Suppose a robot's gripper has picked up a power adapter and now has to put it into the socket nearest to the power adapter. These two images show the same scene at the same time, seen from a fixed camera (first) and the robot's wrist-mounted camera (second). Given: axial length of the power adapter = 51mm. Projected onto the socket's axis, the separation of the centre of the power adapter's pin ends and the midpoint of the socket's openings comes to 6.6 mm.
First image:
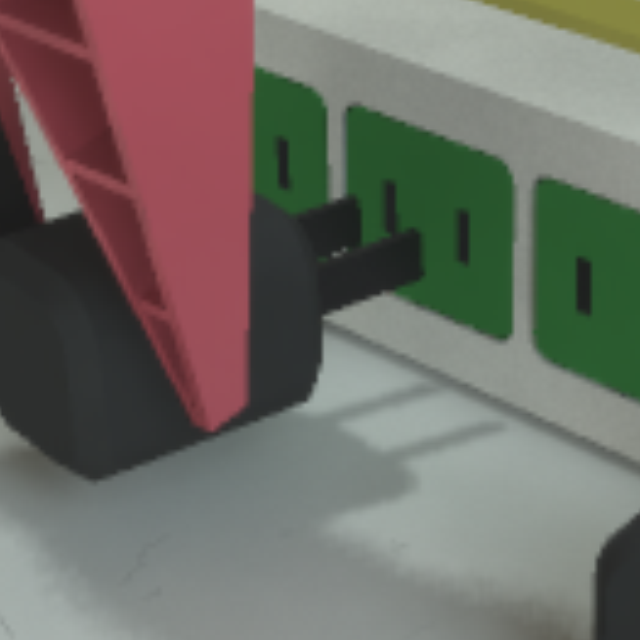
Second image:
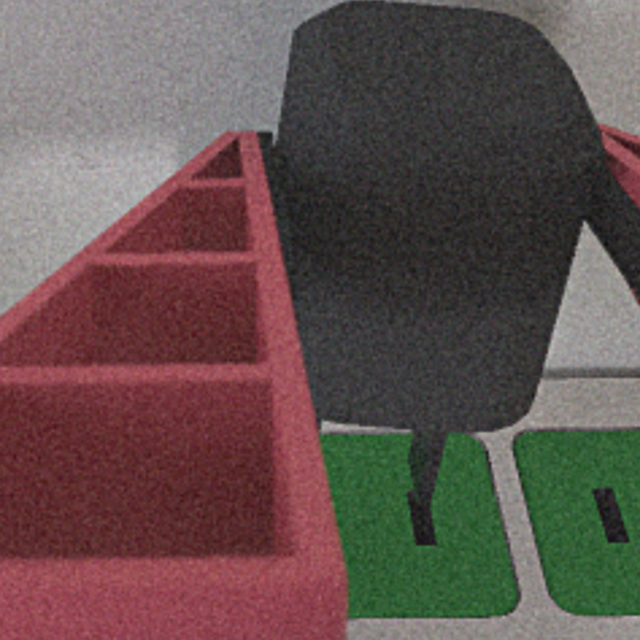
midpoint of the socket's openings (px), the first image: (426, 222)
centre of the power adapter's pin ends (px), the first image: (389, 235)
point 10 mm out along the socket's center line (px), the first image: (364, 244)
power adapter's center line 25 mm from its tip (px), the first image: (215, 298)
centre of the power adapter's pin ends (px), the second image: (358, 479)
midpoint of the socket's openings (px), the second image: (362, 518)
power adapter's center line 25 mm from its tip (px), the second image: (398, 290)
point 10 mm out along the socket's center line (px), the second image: (365, 453)
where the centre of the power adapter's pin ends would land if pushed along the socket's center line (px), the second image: (355, 521)
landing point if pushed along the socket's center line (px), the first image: (430, 220)
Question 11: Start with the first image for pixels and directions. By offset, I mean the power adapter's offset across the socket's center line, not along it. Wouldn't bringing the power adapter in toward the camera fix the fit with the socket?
No
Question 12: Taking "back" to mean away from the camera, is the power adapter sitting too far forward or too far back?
too far forward
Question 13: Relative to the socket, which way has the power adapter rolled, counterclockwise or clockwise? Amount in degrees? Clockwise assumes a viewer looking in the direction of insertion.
0°
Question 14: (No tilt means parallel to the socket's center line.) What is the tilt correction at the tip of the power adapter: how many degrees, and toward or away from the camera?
8° away from the camera
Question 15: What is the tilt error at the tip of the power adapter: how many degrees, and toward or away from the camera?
8° toward the camera
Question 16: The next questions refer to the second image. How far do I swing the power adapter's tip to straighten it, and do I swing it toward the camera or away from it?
5°, away from the camera
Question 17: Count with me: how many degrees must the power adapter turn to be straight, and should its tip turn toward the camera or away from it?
5 degrees, away from the camera.
